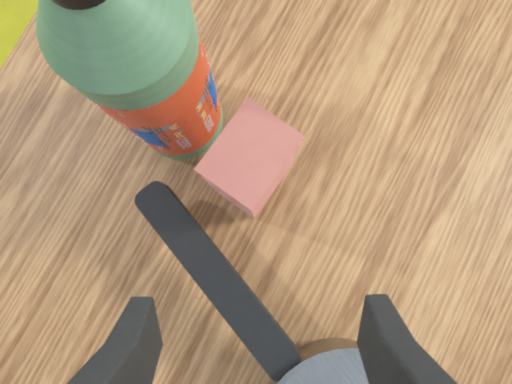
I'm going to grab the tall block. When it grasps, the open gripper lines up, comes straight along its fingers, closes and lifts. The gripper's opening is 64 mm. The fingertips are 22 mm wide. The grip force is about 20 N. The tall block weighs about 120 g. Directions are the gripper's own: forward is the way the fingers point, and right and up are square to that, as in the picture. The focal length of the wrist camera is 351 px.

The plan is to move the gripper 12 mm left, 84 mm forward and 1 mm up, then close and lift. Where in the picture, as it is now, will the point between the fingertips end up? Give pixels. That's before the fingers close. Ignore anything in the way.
[235, 191]

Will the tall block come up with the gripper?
No.

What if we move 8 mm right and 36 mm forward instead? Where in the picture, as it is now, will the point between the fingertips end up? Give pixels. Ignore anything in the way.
[277, 249]

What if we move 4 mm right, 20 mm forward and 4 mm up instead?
[269, 268]

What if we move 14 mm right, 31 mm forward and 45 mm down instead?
[290, 335]

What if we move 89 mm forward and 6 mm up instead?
[257, 178]
